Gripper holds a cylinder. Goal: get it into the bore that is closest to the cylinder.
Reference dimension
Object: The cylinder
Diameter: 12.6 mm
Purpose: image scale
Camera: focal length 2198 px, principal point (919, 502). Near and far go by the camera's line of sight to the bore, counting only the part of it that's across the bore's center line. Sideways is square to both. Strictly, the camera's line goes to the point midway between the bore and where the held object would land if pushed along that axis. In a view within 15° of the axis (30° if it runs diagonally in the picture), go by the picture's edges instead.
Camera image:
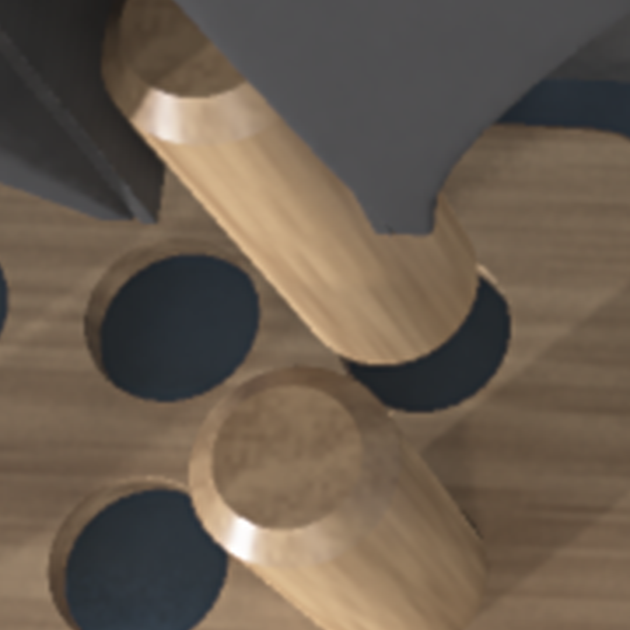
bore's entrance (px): (423, 330)
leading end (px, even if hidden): (395, 288)
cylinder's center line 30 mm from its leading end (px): (256, 97)
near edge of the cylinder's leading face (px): (426, 338)
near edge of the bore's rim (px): (466, 400)
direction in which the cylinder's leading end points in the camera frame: [0.04, 0.27, 0.96]
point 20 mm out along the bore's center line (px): (361, 227)
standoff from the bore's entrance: 8.8 mm
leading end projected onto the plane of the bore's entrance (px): (421, 330)
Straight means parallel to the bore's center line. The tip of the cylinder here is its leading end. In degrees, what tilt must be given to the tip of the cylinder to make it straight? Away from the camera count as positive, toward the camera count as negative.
+2°
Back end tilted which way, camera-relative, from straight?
Away from the camera.
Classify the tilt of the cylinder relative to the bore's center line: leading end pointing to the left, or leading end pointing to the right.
right
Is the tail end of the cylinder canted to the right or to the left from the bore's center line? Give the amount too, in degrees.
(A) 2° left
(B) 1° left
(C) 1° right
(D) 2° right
A
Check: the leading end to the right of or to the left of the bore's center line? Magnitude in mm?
left, 0.2 mm
